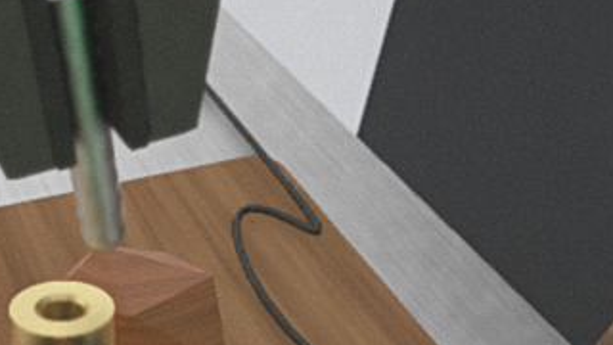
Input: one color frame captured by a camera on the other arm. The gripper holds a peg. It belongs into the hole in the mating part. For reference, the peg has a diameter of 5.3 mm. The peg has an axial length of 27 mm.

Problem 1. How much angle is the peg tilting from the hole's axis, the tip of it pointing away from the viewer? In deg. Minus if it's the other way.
3
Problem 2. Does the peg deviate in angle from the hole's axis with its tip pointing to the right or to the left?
Right
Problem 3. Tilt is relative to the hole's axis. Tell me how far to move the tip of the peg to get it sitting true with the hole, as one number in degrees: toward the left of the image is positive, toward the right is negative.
9°
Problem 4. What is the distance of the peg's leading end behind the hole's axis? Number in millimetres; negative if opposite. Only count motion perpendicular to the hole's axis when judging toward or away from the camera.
5.4
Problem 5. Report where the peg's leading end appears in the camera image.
[106, 249]
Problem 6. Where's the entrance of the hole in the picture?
[61, 307]
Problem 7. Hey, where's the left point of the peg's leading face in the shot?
[96, 250]
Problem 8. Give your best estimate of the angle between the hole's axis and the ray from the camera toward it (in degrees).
59
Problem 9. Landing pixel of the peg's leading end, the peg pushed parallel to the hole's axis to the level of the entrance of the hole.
[106, 283]
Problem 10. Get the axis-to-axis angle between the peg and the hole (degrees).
9
